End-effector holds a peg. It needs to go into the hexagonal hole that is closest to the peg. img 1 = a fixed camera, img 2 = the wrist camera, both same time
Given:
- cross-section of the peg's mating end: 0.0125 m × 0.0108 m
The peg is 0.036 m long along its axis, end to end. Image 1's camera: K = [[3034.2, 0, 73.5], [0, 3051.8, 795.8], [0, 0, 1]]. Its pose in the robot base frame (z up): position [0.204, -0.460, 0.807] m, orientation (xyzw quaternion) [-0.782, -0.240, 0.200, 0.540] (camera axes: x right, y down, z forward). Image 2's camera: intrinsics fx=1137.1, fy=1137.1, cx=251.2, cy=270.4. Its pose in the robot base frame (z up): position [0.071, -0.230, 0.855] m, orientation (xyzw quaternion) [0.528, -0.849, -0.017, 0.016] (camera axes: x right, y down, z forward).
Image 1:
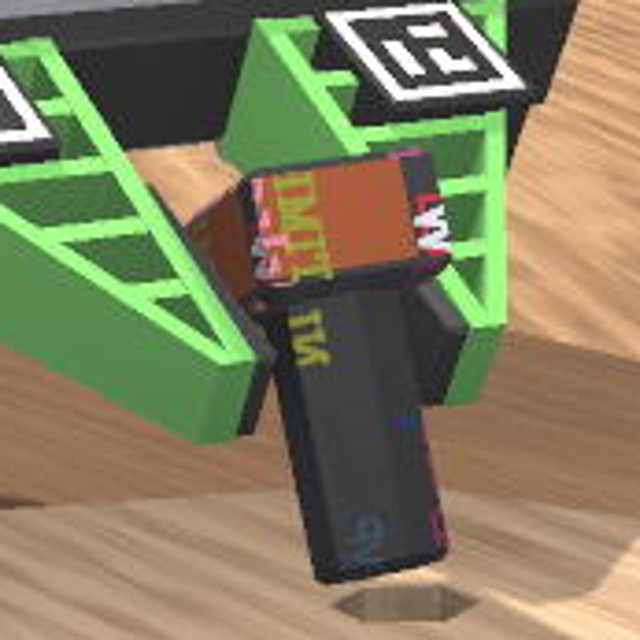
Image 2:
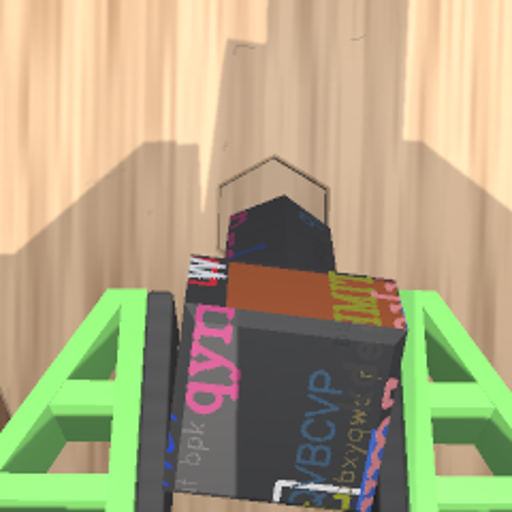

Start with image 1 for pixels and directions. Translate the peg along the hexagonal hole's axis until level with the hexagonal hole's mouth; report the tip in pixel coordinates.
(384, 595)
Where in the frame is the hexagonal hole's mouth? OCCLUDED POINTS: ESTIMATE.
(404, 601)
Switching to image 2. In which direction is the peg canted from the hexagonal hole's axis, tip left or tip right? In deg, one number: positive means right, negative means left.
1
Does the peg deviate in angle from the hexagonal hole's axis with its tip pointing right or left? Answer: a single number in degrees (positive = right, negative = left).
1
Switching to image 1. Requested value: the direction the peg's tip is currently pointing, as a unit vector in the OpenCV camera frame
[0.20, 0.98, 0.00]
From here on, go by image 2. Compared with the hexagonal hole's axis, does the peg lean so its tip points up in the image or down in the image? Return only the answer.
Up
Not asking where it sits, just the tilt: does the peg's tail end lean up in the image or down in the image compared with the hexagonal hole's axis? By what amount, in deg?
21° down
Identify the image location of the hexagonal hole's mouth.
(273, 219)
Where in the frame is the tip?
(276, 245)
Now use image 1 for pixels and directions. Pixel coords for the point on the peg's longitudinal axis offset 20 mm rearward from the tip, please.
(338, 354)
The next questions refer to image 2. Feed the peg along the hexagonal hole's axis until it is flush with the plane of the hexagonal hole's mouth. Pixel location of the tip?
(275, 245)
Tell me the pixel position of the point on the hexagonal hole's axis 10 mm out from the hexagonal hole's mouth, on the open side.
(275, 219)
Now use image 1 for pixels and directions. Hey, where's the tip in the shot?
(383, 573)
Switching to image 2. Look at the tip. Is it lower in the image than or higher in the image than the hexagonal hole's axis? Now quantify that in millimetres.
2.9 mm lower
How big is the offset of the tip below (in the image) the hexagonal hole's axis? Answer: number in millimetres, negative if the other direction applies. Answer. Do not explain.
2.9
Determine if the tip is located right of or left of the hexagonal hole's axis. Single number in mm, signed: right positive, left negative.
0.3
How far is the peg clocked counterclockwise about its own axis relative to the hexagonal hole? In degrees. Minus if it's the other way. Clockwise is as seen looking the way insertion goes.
-6
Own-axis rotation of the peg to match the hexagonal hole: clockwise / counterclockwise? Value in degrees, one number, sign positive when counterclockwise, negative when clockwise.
6
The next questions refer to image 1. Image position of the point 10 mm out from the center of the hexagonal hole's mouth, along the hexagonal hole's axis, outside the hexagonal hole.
(402, 492)
